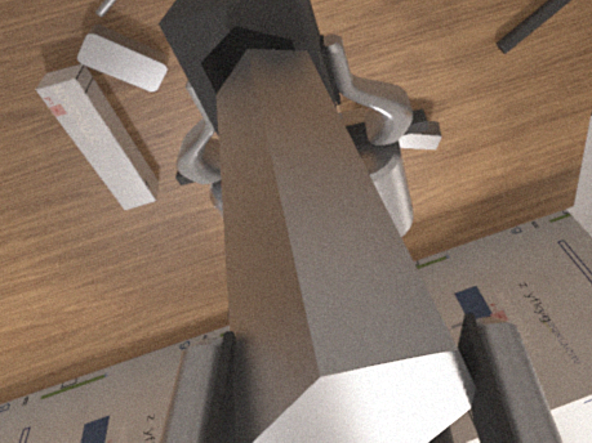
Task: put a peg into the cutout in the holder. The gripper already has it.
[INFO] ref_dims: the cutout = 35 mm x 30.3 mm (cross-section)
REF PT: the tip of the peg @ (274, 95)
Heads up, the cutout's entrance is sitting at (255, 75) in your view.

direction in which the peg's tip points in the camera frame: [-0.26, -0.54, 0.80]
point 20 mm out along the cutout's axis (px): (247, 108)
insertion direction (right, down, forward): [-0.05, -0.60, 0.80]
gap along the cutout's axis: 10.9 mm
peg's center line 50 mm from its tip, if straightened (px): (257, 216)
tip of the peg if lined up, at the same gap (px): (251, 92)
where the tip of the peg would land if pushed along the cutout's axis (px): (277, 78)
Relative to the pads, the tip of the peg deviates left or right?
left
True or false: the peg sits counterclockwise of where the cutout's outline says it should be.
True.
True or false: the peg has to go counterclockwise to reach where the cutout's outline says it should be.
False.
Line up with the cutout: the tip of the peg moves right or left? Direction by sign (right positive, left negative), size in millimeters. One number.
-7.0
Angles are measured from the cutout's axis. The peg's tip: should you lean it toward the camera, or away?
toward
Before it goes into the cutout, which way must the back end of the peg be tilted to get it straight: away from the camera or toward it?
The back end must be tilted 5.6° away from the camera.
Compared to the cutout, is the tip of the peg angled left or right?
Left.
